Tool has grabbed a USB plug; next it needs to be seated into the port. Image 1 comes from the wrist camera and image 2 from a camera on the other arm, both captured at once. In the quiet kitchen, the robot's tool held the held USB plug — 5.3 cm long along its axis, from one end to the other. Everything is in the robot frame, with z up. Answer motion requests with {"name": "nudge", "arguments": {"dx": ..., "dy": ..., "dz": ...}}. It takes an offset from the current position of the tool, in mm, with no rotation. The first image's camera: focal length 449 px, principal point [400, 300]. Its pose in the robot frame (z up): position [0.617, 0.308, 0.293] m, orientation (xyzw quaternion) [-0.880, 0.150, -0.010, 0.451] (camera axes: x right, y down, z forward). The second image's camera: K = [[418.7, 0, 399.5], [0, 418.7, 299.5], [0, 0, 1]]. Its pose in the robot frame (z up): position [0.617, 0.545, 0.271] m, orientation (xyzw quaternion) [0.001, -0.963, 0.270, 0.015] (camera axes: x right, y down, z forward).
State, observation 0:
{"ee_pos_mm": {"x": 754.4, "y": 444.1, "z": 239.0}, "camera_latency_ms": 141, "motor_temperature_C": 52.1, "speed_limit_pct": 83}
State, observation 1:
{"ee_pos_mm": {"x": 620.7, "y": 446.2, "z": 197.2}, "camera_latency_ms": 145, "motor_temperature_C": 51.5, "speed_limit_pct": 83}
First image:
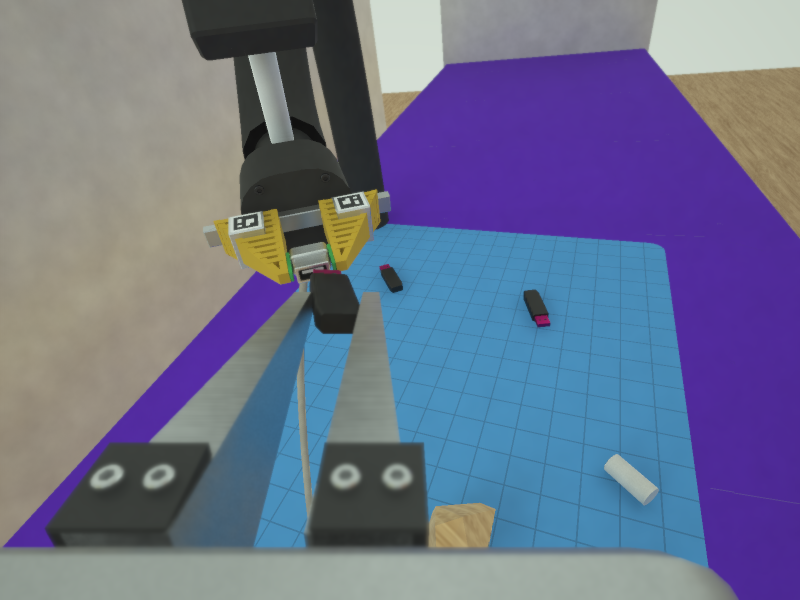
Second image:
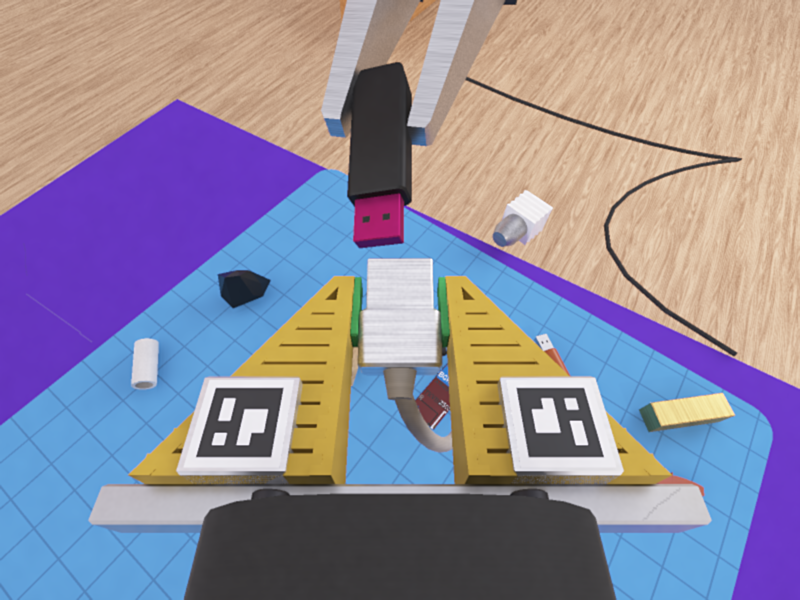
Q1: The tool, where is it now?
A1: {"x": 620.7, "y": 446.2, "z": 197.2}
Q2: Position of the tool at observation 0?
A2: {"x": 754.4, "y": 444.1, "z": 239.0}
